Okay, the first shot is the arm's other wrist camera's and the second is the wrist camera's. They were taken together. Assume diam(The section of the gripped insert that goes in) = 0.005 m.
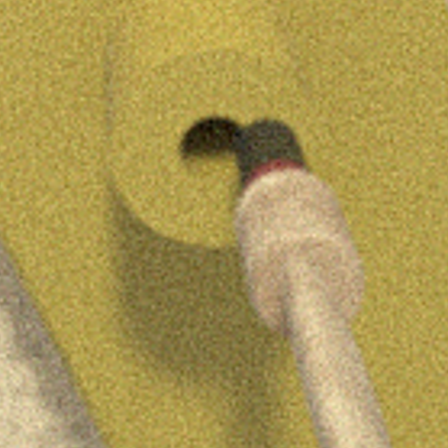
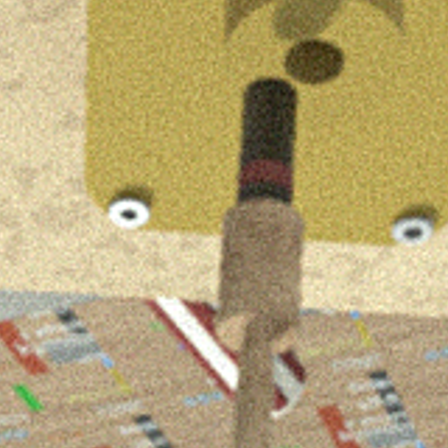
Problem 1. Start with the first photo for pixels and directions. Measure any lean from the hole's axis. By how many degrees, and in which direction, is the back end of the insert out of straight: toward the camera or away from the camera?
5°, toward the camera

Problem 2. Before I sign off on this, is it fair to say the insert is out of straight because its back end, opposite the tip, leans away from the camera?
No

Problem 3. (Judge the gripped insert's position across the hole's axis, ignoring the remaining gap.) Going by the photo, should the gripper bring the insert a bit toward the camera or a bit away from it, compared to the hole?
A bit away from the camera, 1 mm.

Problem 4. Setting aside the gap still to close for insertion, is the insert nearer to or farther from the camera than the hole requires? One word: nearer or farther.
nearer

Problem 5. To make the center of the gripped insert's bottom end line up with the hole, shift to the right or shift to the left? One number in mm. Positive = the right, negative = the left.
-4

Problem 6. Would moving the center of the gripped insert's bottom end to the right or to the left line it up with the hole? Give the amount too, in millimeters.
left, 4 mm

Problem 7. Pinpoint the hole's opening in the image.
(215, 149)

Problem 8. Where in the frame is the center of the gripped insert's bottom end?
(266, 148)

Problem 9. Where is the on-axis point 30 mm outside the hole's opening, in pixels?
(254, 359)

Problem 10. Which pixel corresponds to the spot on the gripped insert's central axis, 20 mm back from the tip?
(298, 256)

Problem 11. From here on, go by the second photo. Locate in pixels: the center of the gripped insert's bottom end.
(270, 93)

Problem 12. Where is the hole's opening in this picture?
(314, 62)

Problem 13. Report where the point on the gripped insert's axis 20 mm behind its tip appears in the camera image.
(259, 281)

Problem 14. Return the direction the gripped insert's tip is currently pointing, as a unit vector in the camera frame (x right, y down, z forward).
[0.07, -0.89, 0.45]

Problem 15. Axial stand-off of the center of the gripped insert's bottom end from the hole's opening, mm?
4 mm

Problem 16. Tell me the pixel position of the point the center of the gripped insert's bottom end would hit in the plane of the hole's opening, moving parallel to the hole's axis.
(270, 62)

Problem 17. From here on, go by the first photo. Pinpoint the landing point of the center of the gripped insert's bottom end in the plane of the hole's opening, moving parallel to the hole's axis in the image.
(261, 126)

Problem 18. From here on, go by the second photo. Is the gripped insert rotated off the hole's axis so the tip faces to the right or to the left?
right

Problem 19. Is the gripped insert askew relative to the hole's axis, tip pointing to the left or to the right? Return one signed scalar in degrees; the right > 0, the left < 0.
+2
